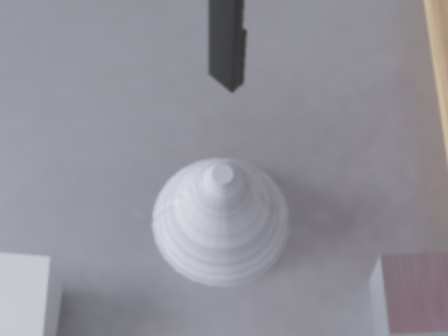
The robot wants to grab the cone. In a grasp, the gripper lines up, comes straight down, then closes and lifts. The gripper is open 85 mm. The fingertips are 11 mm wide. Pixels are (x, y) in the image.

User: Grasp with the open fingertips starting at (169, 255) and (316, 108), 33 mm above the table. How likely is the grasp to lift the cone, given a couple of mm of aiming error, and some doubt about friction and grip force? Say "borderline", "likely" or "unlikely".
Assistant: borderline
